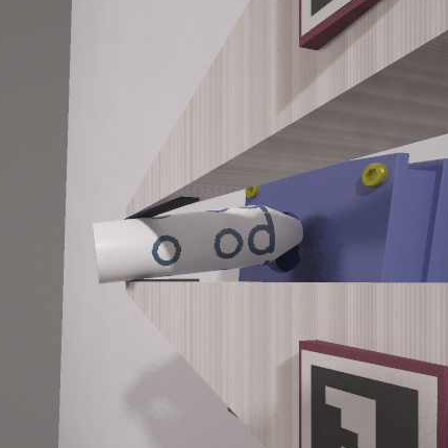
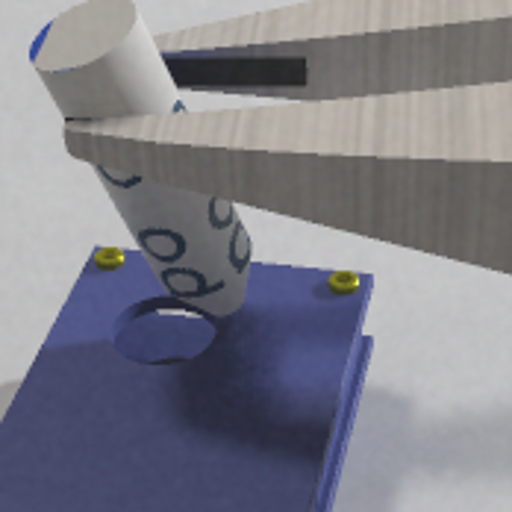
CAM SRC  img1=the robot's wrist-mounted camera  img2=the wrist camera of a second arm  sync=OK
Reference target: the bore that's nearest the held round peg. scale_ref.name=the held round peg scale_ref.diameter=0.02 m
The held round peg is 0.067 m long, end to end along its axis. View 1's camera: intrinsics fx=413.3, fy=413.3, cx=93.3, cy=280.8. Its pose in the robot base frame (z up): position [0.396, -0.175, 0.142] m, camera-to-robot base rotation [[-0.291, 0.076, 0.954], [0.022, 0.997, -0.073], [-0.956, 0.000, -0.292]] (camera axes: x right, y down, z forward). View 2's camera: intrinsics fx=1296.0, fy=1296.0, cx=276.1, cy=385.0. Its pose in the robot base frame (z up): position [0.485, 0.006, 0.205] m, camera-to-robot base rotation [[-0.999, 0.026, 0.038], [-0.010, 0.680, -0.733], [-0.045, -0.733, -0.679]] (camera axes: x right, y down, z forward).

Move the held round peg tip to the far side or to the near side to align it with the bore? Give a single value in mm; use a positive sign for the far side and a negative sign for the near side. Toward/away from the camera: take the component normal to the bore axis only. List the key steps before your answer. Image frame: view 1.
View 1: tip at (297, 231), bore at (282, 242)
View 2: tip at (226, 301), bore at (163, 329)
Let g be the gap along the axis, d the offset away from view 1's camera, and s the offset downward in view 1
s ≈ -4.1 mm
In view 1 it looks -4.2 mm out along the axis: 0.75 g + 0.66 d + 0.01 s = -4.2
In view 2 it looks 13.5 mm across the axis (right is positive): -0.93 d - 0.36 s = 13.5
Solving: g = 5.8 mm, d = -12.9 mm
Answer: 12.9

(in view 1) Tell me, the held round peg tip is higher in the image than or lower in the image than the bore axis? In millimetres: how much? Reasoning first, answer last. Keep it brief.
Tip at (297, 231), bore at (282, 242)
Gap along the axis ≈ 5.8 mm
Pushed straight in, it lands at (311, 231)
Its miss has a component of 11.8 px toward the top of the picture
Scale that way ≈ 2.89 px/mm
Offset = 11.8 / 2.89 = 4.1 mm
Answer: higher, 4.1 mm

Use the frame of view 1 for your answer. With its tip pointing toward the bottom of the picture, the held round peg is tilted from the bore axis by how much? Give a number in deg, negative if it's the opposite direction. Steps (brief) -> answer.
Tip at (297, 231)
50 mm back along its center line: (146, 248)
If it were straight, that would be at (159, 225)
The difference has a component of 23.8 px toward the bottom of the picture
At about 3.22 px/mm, that's 23.8 / 3.22 = 7.4 mm
Its back end leans asin(7.4 / 50) = 9° that way, so its tip points toward the top of the picture
Answer: -9

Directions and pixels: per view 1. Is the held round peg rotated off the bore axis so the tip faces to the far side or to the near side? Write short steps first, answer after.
If it were straight, the held round peg would be seen about 47° from end-on
It's seen about 63° from end-on
Its back end leans 63 - 47 = 16° to the far side, so its tip points to the near side
Answer: near side
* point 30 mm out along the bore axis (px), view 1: (210, 240)
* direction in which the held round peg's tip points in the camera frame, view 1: [0.99, -0.11, 0.01]
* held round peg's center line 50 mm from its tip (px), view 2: (124, 111)
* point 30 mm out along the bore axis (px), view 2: (147, 209)
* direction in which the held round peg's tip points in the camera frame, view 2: [0.33, 0.63, 0.70]
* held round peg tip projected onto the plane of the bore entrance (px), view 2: (228, 323)
